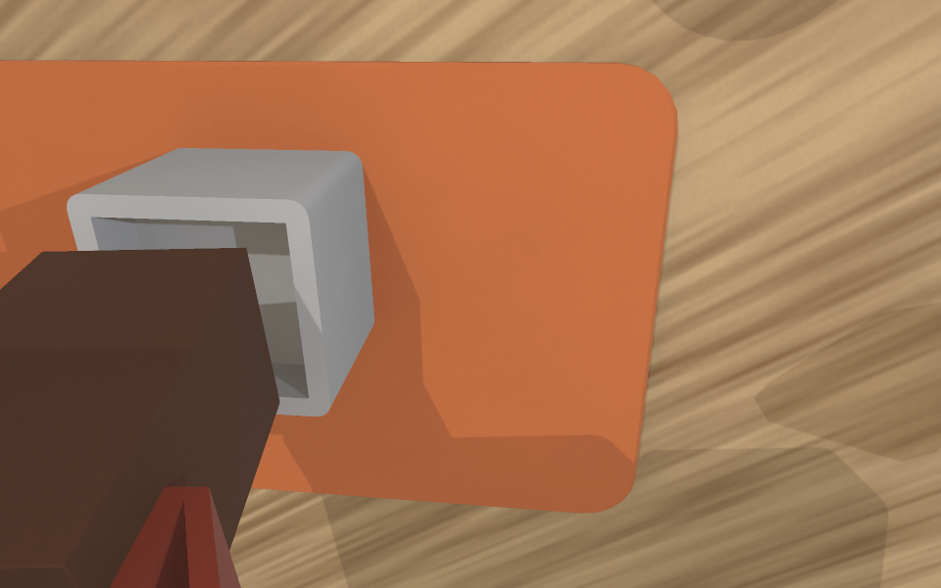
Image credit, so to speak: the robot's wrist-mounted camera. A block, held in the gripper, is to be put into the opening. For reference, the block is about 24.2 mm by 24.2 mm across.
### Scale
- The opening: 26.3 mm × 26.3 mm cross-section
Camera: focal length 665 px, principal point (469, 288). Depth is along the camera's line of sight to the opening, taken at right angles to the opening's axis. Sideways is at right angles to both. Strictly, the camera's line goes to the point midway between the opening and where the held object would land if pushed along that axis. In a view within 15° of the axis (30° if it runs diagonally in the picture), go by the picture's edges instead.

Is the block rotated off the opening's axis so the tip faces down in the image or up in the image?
Up
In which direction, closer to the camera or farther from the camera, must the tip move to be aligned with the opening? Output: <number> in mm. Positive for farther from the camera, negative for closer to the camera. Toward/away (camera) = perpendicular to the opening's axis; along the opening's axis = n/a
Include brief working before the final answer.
Tip at (170, 332), opening at (204, 311)
Gap along the axis ≈ 5.9 mm
Pushed straight in, it lands at (193, 311)
Its miss has a component of 7.5 px farther from the camera
Scale that way ≈ 5.98 px/mm
Offset = 7.5 / 5.98 = 1.3 mm
Final answer: -1.3
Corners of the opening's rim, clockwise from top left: (90, 216), (285, 223), (308, 398), (135, 388)
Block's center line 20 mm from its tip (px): (98, 445)
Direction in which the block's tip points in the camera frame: [-0.01, -0.53, 0.85]
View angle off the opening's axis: 39 deg
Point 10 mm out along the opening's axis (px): (166, 348)
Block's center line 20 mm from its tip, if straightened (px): (67, 426)
